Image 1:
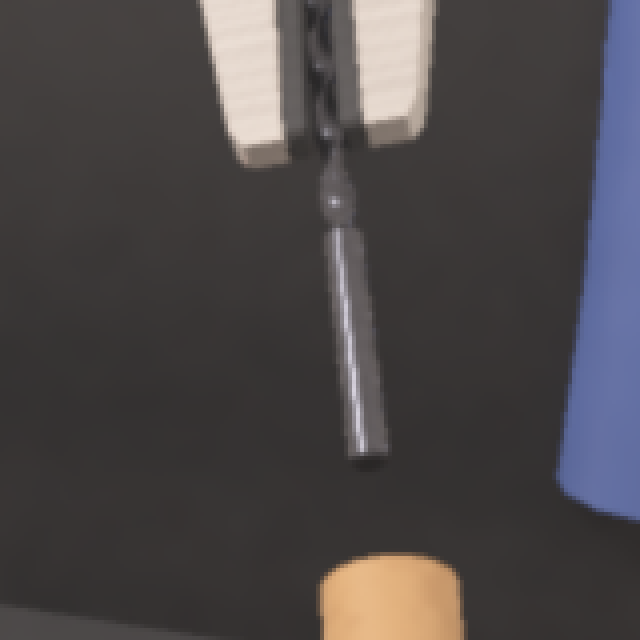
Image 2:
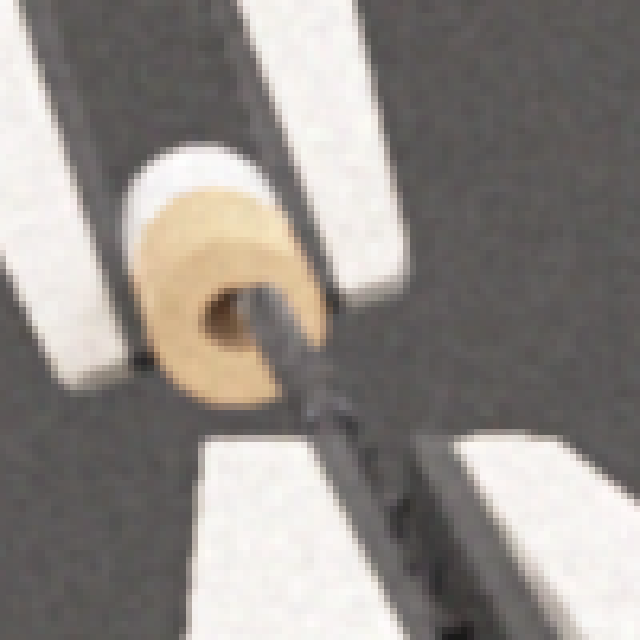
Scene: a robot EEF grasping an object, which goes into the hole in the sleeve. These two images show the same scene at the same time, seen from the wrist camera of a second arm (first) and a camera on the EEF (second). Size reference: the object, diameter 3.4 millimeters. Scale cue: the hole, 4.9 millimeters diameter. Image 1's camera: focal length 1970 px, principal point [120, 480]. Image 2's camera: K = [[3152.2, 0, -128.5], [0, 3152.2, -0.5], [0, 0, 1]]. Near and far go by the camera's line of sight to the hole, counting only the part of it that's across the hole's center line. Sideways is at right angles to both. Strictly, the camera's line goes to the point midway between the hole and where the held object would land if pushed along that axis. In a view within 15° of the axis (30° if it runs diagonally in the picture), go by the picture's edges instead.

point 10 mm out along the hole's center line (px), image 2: [254, 365]
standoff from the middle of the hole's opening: 10.2 mm
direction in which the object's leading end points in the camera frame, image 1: [0.04, 0.86, -0.51]
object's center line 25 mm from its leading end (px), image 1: [343, 237]
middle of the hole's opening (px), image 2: [237, 321]
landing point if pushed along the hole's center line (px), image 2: [243, 262]
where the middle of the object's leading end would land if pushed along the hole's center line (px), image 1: [376, 566]
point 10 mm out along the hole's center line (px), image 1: [381, 487]
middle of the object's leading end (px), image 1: [369, 463]
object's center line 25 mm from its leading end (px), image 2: [330, 428]

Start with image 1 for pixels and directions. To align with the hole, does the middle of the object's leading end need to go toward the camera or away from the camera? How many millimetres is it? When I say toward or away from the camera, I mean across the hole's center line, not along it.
4.1 mm away

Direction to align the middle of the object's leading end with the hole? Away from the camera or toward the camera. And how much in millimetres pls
4.1 mm away

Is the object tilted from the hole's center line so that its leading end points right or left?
right

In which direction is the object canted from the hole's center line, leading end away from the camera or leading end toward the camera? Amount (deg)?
0 degrees

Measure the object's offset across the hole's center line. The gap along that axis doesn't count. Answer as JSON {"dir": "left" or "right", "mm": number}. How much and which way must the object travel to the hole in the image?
{"dir": "right", "mm": 0.9}

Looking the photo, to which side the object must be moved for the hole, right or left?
Right
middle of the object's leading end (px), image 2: [261, 305]
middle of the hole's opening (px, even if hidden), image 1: [389, 587]
